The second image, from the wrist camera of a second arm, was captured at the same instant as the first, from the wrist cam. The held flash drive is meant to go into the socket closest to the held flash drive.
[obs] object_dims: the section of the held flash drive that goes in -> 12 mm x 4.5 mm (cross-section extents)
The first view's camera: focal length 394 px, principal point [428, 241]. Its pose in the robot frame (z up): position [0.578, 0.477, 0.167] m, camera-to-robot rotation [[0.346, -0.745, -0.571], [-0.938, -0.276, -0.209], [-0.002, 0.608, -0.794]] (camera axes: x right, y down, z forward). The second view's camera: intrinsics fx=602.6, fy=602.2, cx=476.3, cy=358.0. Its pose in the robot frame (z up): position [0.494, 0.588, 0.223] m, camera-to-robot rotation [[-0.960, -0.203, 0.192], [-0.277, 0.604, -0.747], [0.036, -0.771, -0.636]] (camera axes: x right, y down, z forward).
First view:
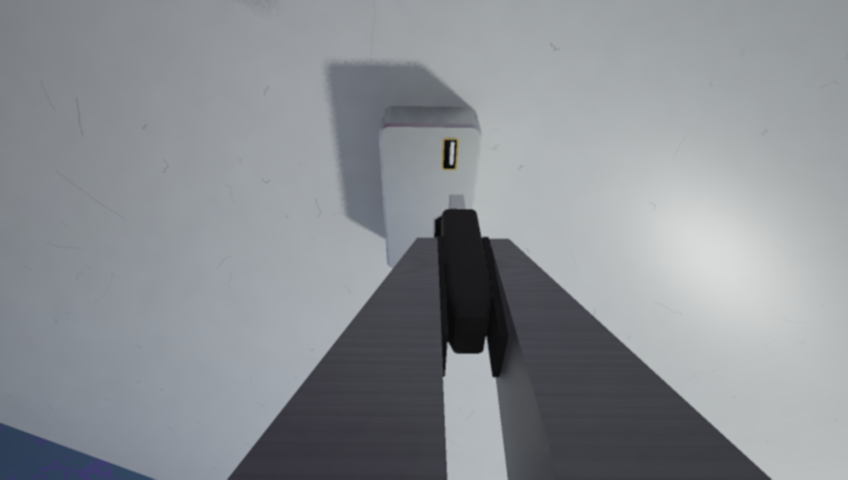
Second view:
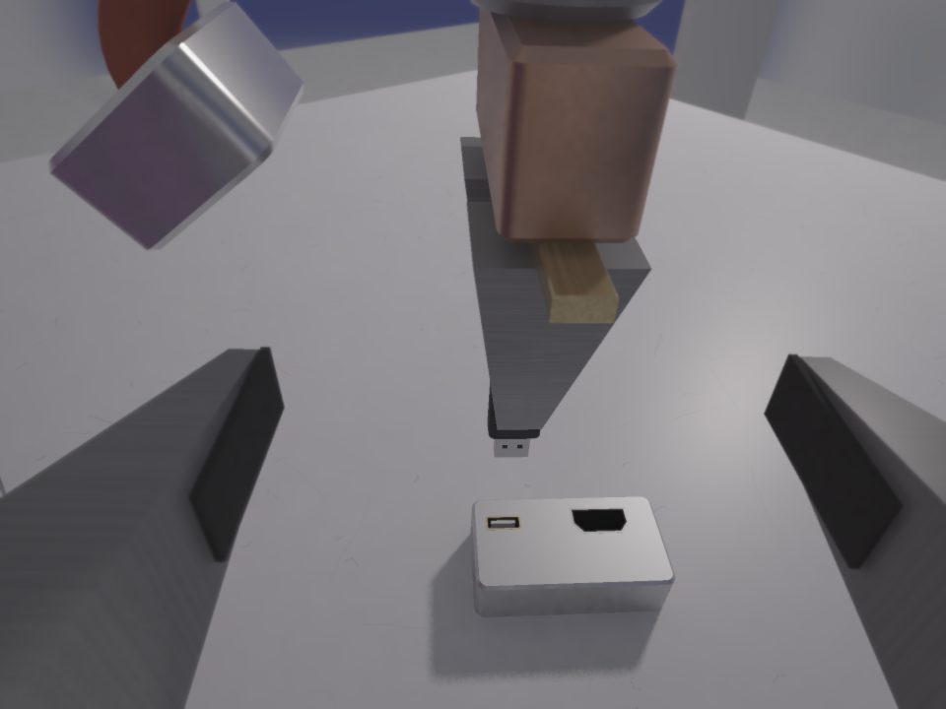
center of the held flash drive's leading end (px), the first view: [455, 210]
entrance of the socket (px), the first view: [449, 154]
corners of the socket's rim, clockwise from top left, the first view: [444, 139], [457, 139], [455, 168], [442, 168]
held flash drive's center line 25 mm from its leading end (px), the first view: [461, 261]
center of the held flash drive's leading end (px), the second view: [510, 453]
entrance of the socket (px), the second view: [503, 522]
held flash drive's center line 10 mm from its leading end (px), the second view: [512, 433]
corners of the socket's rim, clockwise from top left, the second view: [487, 517], [518, 516], [519, 527], [488, 528]
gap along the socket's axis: 41.3 mm
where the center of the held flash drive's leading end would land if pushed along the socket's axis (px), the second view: [503, 522]
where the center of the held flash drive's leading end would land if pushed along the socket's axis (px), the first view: [449, 154]

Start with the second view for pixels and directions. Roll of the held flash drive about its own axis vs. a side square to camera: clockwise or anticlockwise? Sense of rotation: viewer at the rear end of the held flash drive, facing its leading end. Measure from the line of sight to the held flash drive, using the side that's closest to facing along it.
anticlockwise

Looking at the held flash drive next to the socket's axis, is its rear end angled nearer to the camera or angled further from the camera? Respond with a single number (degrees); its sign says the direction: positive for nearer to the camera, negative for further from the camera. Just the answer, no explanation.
-0.6

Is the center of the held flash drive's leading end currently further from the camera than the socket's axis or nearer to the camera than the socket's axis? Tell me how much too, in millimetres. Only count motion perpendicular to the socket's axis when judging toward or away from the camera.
0.0 mm
